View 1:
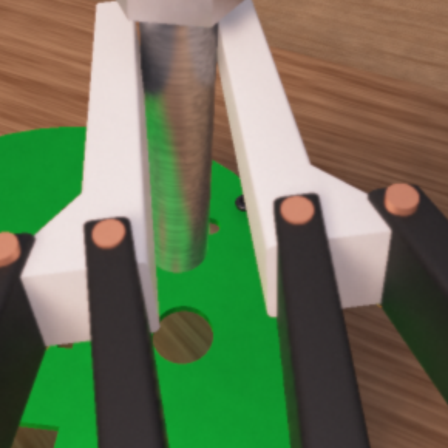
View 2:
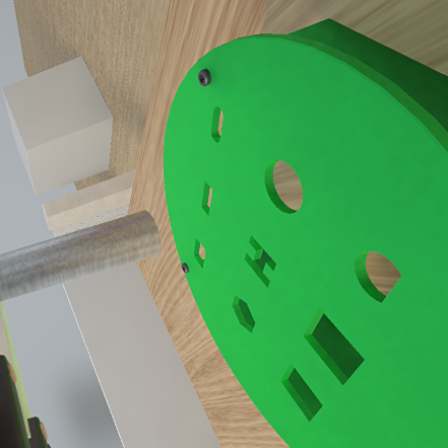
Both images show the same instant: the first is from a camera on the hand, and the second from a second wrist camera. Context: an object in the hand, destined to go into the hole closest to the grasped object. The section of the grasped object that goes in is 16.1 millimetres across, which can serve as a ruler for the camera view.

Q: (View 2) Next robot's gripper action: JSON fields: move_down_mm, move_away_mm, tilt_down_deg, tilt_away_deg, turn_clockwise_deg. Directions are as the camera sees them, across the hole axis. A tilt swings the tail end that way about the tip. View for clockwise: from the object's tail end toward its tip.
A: {"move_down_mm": -0.3, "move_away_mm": 1.0, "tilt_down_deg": 2, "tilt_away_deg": 2, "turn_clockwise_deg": 0}
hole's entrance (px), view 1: [182, 334]
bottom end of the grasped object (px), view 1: [177, 246]
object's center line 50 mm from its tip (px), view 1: [178, 106]
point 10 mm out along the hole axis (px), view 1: [181, 315]
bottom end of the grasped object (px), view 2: [150, 232]
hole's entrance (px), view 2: [282, 187]
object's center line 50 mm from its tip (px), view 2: [9, 275]
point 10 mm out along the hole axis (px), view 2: [251, 197]
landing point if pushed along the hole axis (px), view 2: [284, 187]
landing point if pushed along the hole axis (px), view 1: [184, 336]
